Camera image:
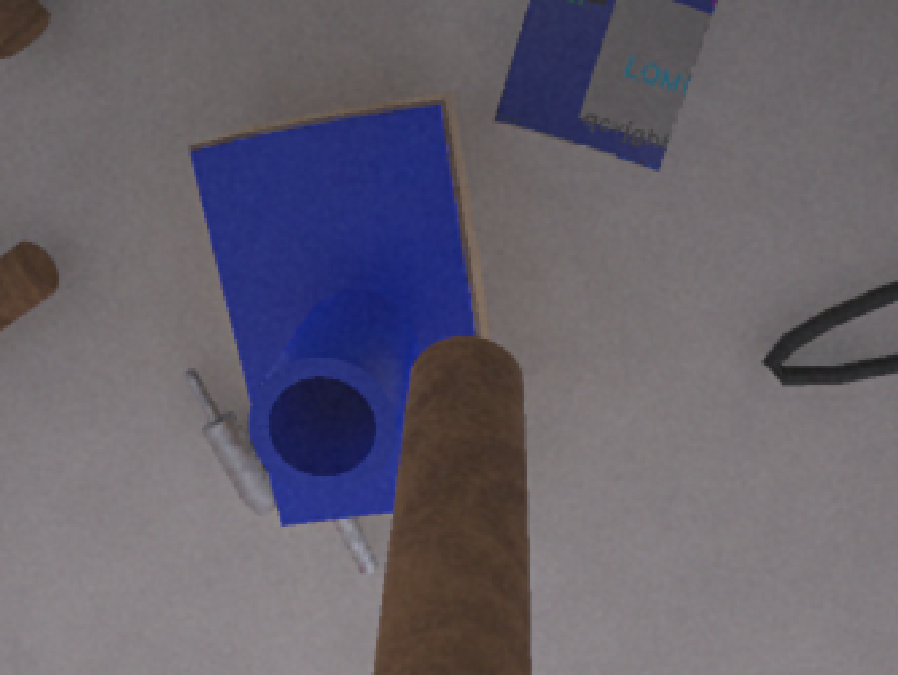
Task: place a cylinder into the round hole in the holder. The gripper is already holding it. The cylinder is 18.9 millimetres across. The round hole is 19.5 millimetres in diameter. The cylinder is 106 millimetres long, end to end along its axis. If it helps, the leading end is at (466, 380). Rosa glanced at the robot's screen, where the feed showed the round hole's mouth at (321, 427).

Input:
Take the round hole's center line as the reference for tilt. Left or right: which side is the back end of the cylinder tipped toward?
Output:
Right
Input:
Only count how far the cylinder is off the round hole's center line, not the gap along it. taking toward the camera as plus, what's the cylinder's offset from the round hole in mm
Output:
+17.0 mm
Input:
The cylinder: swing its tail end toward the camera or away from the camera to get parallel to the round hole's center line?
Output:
toward
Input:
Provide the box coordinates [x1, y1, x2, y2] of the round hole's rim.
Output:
[268, 376, 376, 476]
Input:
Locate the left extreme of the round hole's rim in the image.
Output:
(269, 415)
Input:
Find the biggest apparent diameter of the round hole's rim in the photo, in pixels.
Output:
109
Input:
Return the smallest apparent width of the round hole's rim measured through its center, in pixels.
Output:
98
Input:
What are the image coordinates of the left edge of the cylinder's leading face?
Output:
(420, 369)
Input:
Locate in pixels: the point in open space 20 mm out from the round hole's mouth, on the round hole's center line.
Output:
(303, 471)
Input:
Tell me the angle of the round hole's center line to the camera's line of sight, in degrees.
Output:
22
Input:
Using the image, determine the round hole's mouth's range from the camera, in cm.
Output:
18.3 cm
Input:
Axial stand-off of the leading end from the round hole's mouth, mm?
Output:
4.7 mm
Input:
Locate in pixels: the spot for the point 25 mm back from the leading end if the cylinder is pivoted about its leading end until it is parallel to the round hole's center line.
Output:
(463, 431)
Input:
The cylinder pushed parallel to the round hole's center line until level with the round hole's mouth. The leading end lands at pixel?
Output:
(467, 371)
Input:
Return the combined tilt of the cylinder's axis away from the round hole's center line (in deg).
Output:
13
